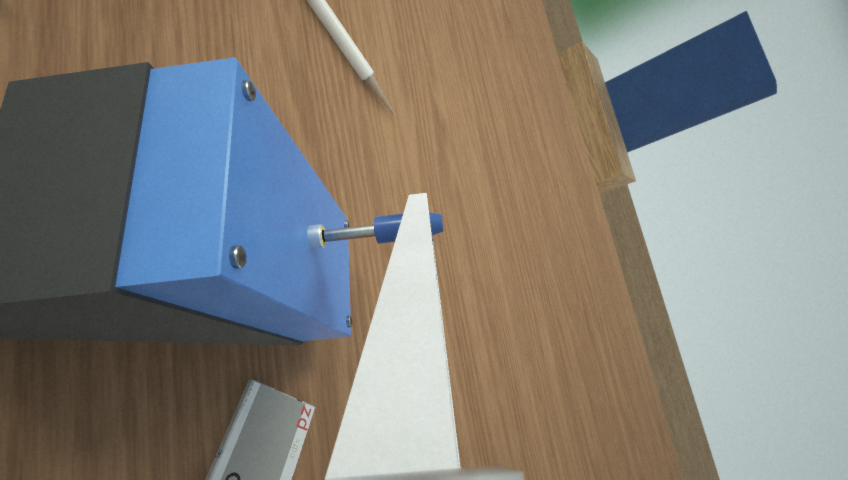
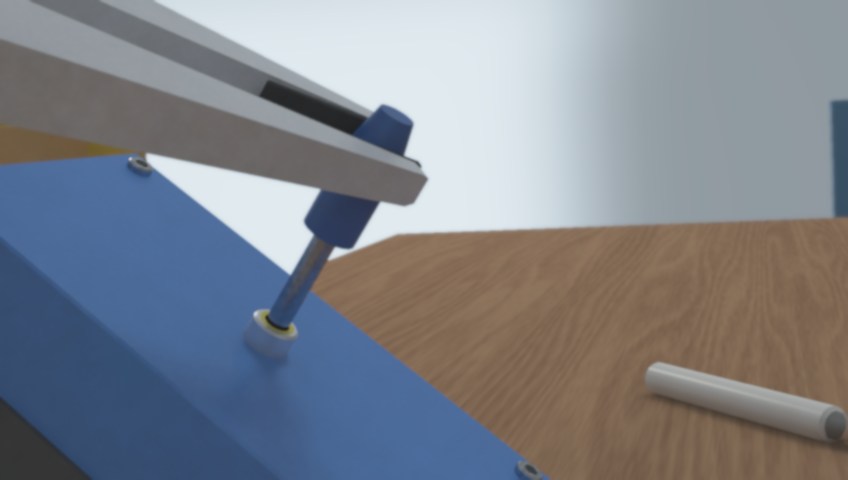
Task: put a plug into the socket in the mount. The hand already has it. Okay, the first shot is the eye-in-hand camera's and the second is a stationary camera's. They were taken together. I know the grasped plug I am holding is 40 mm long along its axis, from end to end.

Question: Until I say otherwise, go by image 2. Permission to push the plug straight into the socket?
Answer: Yes. It's lined up and straight, so guide it straight in.
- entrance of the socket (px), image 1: (323, 235)
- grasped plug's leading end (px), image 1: (324, 236)
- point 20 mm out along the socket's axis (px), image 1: (382, 229)
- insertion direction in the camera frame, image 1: [-0.99, 0.11, 0.06]
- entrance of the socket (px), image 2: (277, 322)
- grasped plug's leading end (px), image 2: (277, 322)
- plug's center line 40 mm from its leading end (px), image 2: (396, 115)
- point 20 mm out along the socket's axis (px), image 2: (334, 222)
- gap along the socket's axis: 0 mm
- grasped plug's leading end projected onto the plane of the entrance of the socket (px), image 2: (276, 323)
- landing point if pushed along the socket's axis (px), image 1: (323, 236)
